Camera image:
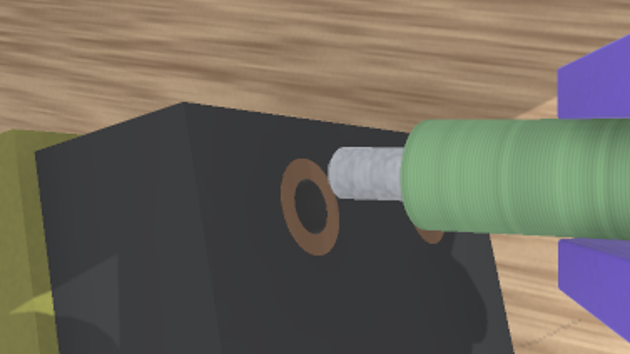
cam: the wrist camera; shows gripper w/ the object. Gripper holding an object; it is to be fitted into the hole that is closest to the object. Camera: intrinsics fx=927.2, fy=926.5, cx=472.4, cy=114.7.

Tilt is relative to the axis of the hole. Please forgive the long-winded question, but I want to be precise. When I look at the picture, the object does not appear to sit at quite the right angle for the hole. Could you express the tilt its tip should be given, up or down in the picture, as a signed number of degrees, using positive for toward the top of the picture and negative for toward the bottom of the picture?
-14.0°
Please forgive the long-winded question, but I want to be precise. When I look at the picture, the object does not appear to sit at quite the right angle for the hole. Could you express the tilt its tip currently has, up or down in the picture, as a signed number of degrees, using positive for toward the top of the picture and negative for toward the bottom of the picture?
+14.0°
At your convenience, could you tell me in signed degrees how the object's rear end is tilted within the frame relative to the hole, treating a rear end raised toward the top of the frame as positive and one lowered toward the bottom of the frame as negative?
-14.0°
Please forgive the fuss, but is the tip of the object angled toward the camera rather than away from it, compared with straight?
No
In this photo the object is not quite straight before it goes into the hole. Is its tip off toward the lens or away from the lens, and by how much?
Away from the lens, 4.2°
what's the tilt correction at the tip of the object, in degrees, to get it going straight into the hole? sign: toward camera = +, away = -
+4.2°
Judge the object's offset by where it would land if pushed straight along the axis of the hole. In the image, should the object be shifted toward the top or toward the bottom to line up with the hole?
Toward the bottom
